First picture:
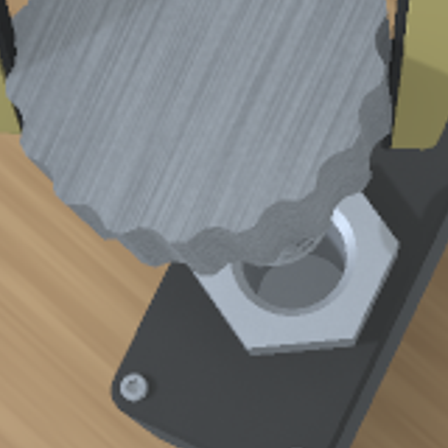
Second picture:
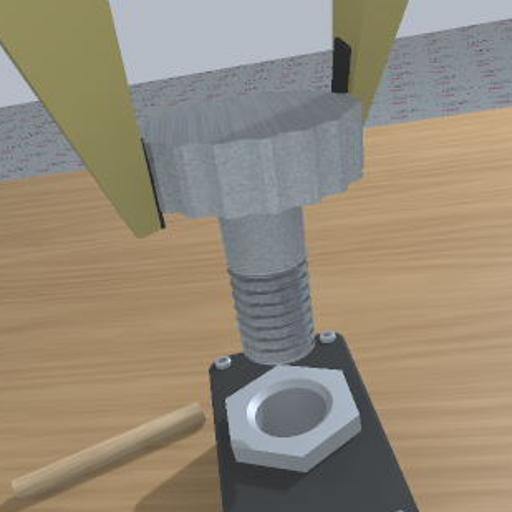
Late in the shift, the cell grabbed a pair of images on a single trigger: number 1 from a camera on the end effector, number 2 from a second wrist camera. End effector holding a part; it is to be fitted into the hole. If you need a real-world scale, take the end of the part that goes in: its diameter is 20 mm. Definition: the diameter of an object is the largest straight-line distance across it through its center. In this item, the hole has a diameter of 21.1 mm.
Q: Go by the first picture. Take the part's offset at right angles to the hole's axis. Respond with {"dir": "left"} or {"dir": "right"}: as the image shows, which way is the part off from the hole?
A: {"dir": "left"}
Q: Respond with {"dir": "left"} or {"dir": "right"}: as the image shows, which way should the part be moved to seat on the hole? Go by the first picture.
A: {"dir": "right"}
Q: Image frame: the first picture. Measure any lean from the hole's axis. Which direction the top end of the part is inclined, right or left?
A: It is inclined to the left.
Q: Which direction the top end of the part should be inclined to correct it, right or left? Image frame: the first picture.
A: It should be inclined to the right.
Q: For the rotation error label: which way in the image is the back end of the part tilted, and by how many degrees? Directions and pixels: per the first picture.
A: Left, 5.6°
